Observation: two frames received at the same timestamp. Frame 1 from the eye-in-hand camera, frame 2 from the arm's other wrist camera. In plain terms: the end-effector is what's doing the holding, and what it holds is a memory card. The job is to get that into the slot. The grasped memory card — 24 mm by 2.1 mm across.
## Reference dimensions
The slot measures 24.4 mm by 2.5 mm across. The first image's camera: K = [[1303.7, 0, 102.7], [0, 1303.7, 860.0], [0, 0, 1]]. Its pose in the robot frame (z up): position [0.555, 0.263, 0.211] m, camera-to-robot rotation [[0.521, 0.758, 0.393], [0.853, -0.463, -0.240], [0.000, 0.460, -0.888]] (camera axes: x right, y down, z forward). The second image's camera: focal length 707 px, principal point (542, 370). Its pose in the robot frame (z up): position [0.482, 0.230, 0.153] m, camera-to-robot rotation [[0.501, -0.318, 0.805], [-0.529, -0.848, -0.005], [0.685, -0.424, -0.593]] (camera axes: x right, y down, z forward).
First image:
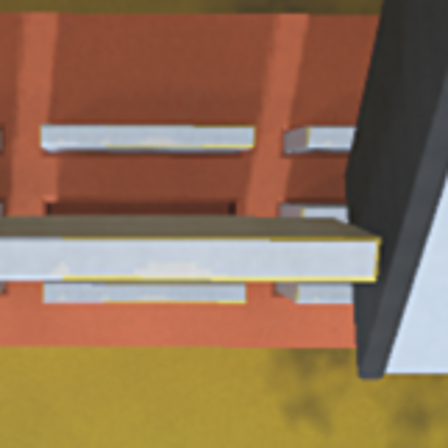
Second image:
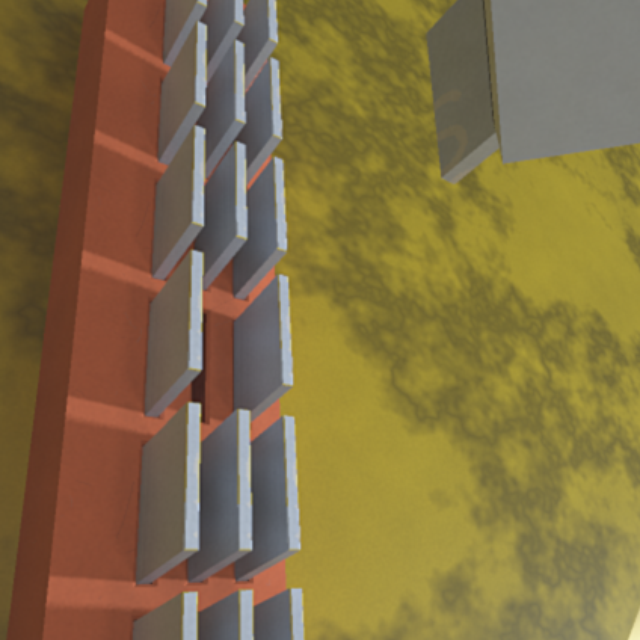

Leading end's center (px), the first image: (168, 231)
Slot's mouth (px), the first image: (141, 212)
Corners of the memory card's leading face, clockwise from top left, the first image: (8, 215), (331, 216), (329, 247), (9, 246)
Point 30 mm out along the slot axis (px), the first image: (148, 218)
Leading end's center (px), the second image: (438, 106)
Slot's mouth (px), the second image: (200, 364)
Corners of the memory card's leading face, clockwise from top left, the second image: (425, 34), (437, 41), (453, 185), (440, 179)
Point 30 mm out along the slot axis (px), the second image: (270, 288)
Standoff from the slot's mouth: 78.4 mm
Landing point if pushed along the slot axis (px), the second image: (199, 364)
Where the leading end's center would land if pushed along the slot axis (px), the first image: (141, 212)
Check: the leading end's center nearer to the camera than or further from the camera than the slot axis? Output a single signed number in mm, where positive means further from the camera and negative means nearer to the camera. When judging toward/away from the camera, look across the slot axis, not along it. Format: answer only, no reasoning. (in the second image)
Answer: -0.1
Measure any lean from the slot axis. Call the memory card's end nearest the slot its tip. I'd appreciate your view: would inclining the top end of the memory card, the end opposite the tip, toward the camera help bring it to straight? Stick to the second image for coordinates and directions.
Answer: No
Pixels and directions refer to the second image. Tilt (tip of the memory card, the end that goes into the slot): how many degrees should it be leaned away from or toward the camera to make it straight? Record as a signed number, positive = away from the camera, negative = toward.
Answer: -3°
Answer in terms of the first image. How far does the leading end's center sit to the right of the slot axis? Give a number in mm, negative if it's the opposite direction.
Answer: 0.0
